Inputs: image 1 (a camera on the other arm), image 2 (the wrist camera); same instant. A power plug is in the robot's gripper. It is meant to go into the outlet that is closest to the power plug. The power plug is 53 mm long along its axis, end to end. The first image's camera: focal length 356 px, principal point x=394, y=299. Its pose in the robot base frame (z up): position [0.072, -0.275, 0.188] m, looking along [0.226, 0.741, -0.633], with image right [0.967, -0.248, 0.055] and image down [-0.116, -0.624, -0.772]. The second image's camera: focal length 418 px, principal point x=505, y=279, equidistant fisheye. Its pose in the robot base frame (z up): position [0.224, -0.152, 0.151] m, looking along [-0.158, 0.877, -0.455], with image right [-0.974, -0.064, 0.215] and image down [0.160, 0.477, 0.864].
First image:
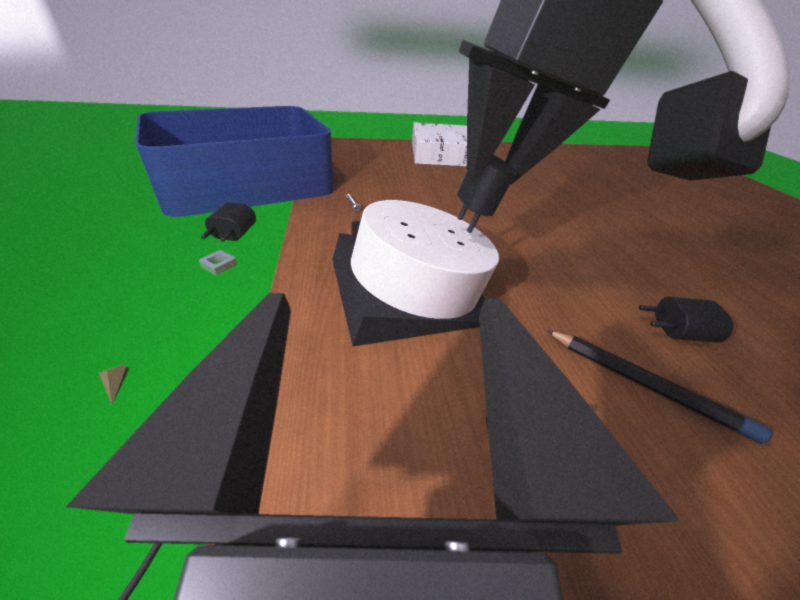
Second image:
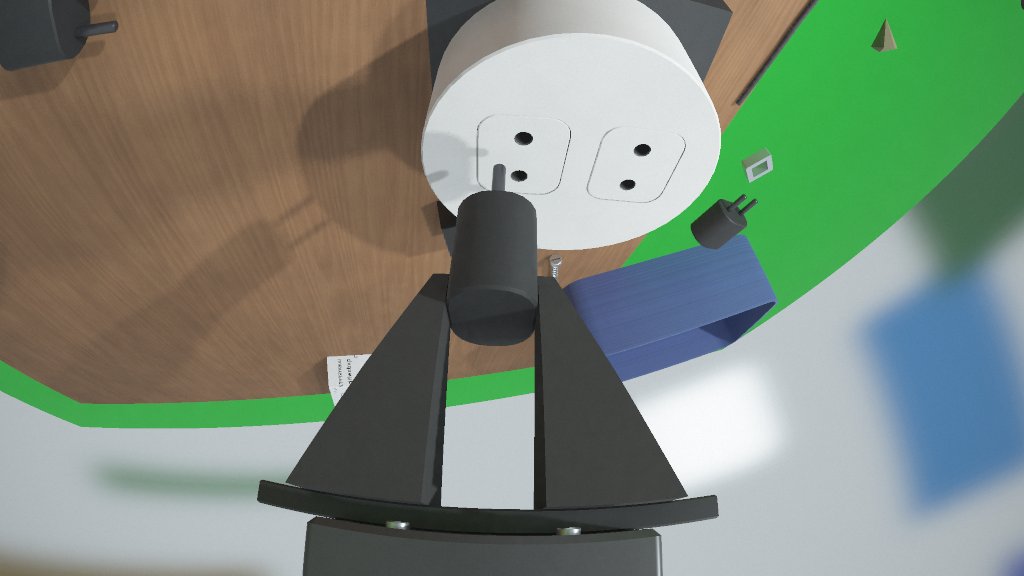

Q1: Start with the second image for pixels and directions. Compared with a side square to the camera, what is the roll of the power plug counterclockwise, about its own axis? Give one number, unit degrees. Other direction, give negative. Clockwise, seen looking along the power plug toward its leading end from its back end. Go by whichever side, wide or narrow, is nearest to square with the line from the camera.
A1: 2
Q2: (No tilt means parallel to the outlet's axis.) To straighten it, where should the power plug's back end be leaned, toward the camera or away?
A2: It should be leaned away from the camera.
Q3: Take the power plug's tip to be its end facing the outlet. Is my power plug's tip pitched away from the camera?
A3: Yes.
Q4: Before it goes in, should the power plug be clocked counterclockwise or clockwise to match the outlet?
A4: clockwise
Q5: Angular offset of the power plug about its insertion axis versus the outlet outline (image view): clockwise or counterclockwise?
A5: counterclockwise
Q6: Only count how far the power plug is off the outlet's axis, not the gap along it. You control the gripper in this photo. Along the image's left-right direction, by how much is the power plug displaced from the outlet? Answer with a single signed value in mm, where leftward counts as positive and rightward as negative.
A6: +8 mm
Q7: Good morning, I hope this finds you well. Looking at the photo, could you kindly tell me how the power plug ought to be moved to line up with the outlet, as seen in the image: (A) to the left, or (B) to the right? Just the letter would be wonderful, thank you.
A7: B
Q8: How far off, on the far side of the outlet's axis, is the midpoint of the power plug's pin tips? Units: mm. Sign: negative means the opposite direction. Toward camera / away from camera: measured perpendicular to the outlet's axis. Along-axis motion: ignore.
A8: 7
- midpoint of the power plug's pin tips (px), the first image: x=464, y=225
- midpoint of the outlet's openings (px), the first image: x=455, y=237
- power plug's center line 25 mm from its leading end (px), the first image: x=478, y=197
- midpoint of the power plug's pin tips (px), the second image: x=499, y=187
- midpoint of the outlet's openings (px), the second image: x=521, y=158
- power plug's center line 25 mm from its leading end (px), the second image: x=496, y=242
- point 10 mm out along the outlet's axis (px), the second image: x=521, y=178
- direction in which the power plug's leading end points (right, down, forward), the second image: [0.03, -0.84, 0.54]
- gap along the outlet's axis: 8 mm
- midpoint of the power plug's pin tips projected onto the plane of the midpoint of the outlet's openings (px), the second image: x=500, y=170
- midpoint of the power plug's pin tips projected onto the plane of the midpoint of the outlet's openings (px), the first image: x=460, y=234
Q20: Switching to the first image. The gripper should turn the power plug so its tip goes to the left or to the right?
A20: So the tip goes to the right.
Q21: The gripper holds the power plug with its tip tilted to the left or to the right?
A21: The tip is tilted to the left.
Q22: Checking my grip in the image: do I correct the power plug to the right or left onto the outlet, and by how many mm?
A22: Left, 2 mm
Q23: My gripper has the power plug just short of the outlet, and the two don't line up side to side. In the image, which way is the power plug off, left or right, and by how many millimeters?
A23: Right, 2 mm
